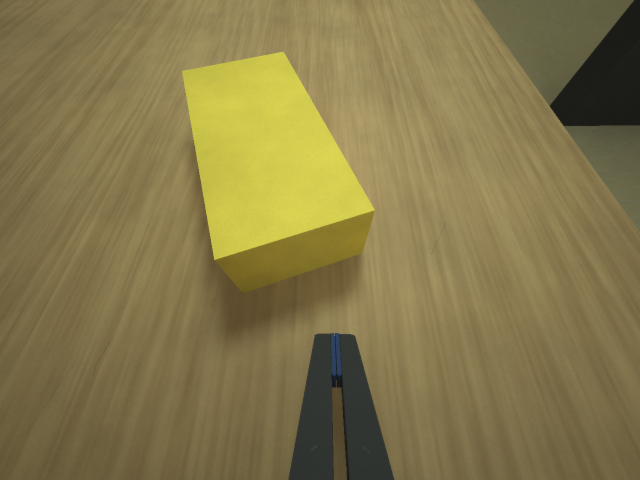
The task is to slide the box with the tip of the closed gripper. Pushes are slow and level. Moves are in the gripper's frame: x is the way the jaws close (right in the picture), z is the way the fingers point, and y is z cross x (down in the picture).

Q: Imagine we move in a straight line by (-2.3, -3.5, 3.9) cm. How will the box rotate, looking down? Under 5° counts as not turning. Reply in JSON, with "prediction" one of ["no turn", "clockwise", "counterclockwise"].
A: {"prediction": "no turn"}

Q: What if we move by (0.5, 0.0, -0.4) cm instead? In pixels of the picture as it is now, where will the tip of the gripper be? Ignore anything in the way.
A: (347, 346)
